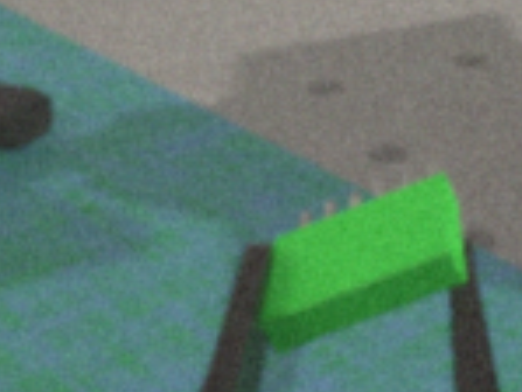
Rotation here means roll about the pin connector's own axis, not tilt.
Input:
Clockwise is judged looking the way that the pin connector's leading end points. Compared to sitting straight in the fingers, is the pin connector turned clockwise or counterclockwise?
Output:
counterclockwise

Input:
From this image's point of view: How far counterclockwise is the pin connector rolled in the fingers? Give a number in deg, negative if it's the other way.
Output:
21
